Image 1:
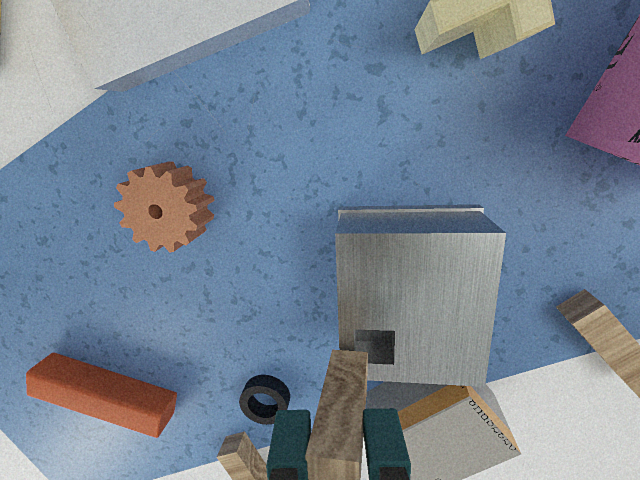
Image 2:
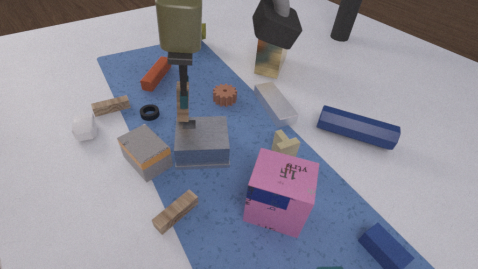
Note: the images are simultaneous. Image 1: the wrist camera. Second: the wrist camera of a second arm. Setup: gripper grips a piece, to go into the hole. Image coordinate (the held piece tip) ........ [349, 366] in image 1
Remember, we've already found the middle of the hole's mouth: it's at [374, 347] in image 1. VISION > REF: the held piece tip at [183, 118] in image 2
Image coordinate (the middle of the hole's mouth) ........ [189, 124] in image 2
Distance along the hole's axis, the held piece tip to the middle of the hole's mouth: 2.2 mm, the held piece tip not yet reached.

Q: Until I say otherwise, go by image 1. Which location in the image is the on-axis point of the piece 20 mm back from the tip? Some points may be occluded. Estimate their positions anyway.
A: [344, 401]
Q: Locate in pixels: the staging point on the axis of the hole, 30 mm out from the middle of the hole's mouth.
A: [375, 407]
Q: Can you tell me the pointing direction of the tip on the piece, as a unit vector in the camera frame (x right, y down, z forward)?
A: [0.17, -0.26, 0.95]
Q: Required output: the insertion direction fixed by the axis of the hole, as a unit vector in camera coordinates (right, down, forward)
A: [0.13, -0.34, 0.93]
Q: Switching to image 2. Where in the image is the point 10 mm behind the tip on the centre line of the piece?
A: [182, 111]
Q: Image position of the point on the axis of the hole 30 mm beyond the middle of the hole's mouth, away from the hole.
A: [187, 105]
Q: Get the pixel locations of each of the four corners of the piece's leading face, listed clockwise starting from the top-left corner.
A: [177, 114], [188, 114], [188, 121], [177, 121]
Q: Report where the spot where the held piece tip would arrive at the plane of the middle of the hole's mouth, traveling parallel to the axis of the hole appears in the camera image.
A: [183, 119]
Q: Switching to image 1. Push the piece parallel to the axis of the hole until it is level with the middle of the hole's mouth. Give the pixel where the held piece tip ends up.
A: [350, 362]
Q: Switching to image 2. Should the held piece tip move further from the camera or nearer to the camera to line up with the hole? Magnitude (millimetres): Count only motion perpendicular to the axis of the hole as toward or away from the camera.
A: 10 mm nearer
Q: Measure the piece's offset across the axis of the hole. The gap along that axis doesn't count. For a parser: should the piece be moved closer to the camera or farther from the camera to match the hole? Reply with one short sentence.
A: It should be moved closer to the camera.
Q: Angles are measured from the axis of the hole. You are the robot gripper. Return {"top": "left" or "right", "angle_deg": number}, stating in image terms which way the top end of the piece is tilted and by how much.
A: {"top": "right", "angle_deg": 5}
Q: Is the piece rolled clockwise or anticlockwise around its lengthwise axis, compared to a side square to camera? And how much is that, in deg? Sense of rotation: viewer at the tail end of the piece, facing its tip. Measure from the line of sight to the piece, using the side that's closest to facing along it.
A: Can't tell exactly from this view: probably between 9° clockwise and 23° anticlockwise. I'd look again from closer, or from another side.
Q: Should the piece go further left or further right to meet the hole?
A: right
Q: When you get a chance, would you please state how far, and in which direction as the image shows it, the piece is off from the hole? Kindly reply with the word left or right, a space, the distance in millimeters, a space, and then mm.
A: left 7 mm
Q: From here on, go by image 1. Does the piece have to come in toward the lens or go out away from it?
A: in
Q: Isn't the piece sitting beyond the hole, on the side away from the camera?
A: Yes
